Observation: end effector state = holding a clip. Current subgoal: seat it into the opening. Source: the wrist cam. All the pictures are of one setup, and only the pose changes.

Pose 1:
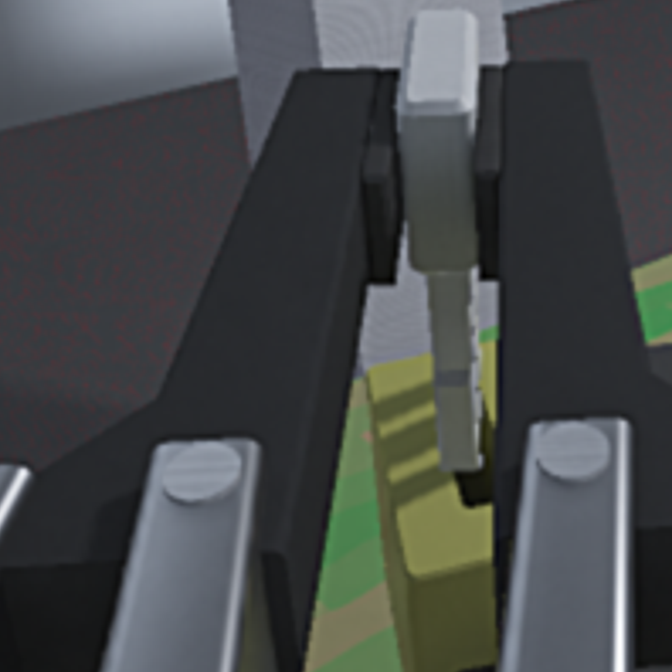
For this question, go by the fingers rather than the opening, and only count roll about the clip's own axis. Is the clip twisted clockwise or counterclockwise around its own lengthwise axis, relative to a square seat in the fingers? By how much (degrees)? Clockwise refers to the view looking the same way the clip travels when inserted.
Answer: Counterclockwise, 1 degree

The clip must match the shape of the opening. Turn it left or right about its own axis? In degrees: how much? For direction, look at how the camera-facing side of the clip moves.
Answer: Right, 12 degrees

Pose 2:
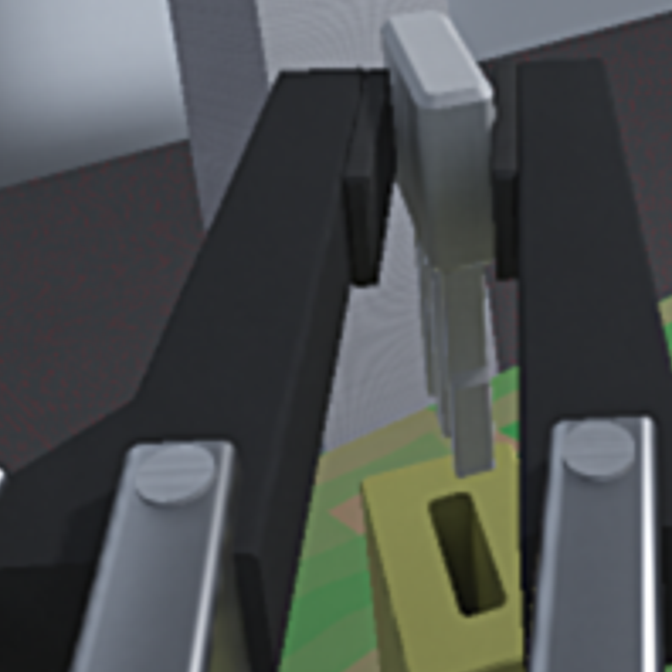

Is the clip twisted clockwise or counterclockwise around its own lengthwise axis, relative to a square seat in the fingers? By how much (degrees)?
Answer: Counterclockwise, 16 degrees

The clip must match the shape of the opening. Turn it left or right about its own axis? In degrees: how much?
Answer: 0 degrees

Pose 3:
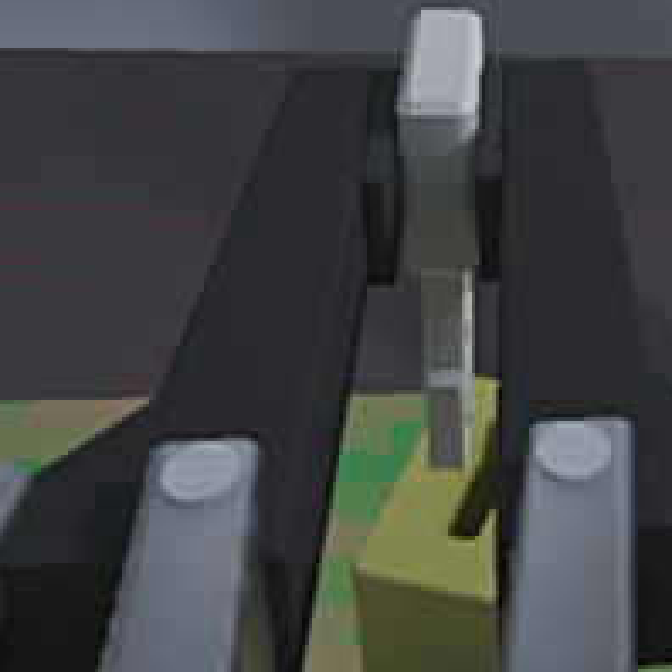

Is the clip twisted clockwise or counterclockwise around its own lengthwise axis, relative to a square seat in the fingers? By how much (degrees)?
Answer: 0 degrees

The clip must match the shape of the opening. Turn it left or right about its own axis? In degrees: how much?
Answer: Left, 18 degrees

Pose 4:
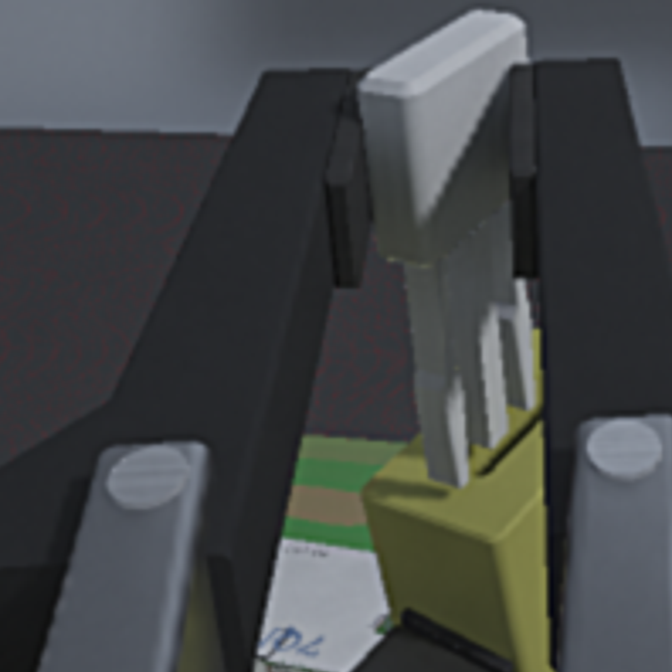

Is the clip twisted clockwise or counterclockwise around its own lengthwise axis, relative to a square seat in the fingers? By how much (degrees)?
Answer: Clockwise, 31 degrees

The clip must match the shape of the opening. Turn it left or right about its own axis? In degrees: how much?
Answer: Left, 6 degrees

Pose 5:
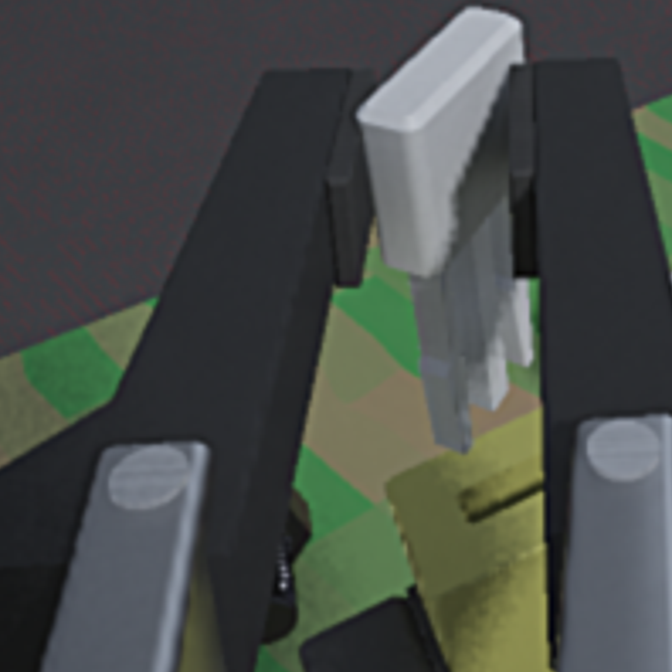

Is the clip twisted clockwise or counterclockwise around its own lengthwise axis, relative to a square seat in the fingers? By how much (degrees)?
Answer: Clockwise, 29 degrees

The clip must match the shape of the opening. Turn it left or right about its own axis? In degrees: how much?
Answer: Left, 40 degrees
